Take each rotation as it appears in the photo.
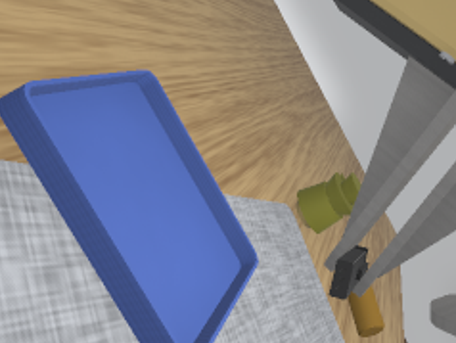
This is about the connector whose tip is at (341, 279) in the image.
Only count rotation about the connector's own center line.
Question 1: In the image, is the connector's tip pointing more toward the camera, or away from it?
Toward

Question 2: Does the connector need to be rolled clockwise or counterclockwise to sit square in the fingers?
Clockwise

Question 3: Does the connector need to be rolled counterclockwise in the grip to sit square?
No
